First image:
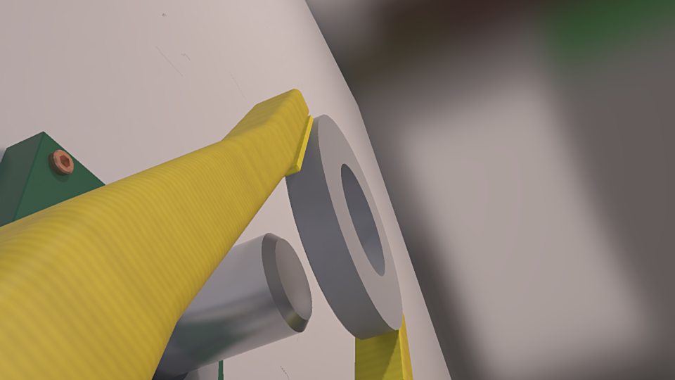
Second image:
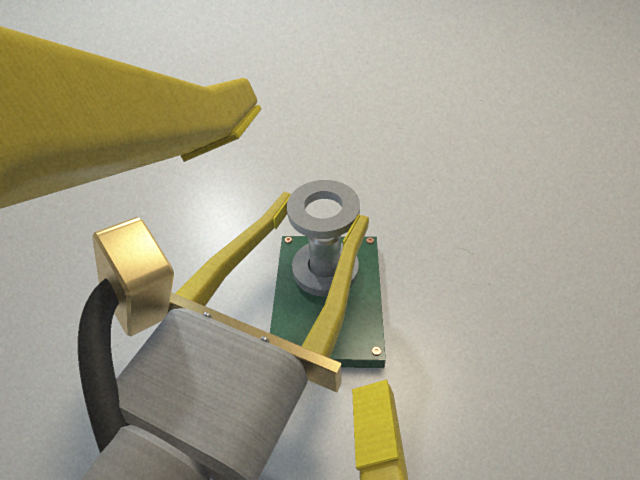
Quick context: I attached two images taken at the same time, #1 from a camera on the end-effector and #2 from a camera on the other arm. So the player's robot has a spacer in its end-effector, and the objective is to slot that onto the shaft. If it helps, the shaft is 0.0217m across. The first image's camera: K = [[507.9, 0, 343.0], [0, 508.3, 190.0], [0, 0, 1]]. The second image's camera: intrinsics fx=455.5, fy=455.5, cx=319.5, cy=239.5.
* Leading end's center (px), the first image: [332, 230]
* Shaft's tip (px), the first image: [294, 278]
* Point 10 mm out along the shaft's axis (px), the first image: [338, 262]
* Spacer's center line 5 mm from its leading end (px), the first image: [353, 222]
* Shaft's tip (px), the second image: [324, 231]
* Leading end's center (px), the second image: [323, 212]
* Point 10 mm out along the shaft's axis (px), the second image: [324, 220]
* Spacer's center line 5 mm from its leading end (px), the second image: [323, 206]
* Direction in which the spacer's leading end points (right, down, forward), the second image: [0.04, 0.66, 0.75]
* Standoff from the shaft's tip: 10.2 mm
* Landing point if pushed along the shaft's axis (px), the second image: [324, 223]
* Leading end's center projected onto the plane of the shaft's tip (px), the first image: [289, 246]

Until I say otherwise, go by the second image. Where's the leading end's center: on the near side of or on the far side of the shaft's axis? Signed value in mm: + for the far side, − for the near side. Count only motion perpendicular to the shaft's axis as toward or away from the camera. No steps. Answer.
8.0

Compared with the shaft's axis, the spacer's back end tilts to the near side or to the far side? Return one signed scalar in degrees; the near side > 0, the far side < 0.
3

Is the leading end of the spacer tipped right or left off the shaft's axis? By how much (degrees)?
Right, 1°

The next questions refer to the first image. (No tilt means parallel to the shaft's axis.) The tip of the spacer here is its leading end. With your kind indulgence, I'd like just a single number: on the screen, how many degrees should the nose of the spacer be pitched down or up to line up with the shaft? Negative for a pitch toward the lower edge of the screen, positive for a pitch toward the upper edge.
-2°
